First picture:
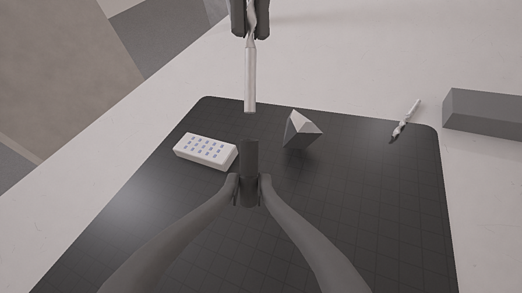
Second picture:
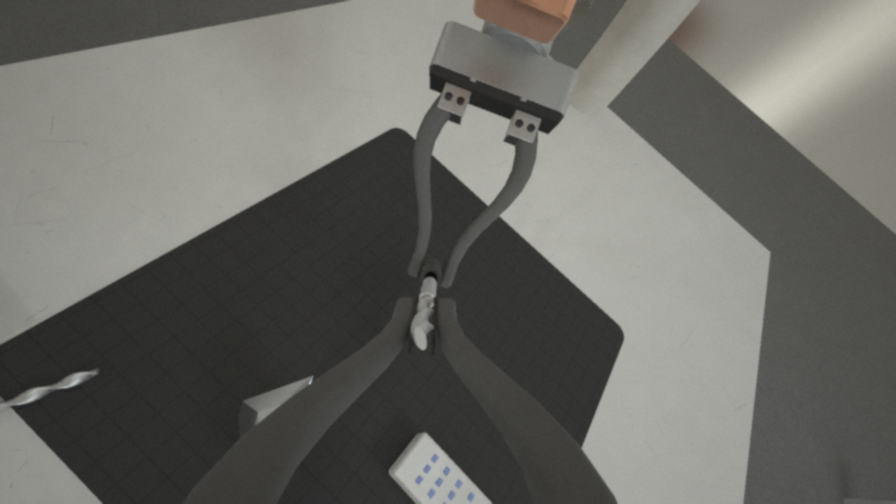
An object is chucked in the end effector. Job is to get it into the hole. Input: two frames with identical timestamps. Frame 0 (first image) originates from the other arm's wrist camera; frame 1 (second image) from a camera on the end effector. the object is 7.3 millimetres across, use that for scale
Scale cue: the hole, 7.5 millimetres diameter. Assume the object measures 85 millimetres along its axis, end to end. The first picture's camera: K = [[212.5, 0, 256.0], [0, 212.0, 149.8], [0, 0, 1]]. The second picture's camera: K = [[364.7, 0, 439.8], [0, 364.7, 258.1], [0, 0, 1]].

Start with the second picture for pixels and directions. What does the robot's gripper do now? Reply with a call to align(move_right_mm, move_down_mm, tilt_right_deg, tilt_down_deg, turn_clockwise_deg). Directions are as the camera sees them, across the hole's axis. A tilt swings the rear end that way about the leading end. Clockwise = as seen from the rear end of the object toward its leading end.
align(0.0, 0.0, 0, 0, 0)
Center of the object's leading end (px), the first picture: (249, 113)
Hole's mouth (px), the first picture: (249, 140)
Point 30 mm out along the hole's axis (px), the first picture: (250, 91)
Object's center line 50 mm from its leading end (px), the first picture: (250, 28)
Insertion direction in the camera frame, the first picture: [-0.02, 0.99, 0.15]
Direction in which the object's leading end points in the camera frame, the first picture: [-0.02, 0.99, 0.15]
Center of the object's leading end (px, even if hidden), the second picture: (429, 283)
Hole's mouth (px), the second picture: (430, 278)
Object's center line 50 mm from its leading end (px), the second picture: (425, 307)
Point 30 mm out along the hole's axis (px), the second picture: (428, 288)
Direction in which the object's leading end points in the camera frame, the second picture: [0.00, -0.12, 0.99]
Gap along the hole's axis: 17.0 mm
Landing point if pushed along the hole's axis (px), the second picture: (430, 278)
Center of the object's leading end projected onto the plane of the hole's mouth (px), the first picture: (249, 140)
